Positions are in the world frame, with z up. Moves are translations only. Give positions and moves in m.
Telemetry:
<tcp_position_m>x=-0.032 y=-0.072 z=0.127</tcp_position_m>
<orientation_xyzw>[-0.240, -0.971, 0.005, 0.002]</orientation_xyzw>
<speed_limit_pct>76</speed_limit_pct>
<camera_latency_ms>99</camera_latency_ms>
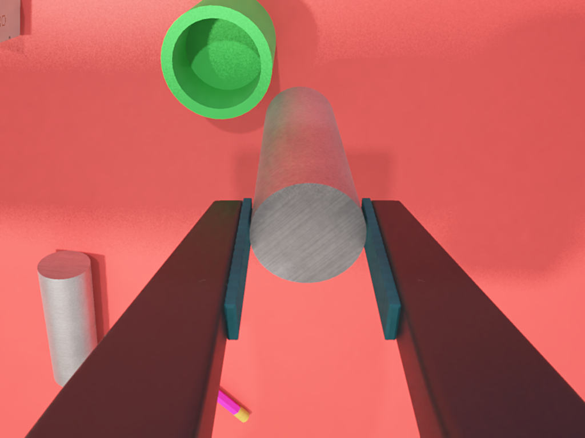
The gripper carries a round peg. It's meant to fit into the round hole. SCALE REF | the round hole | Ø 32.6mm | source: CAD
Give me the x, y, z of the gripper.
x=-0.032 y=-0.072 z=0.127
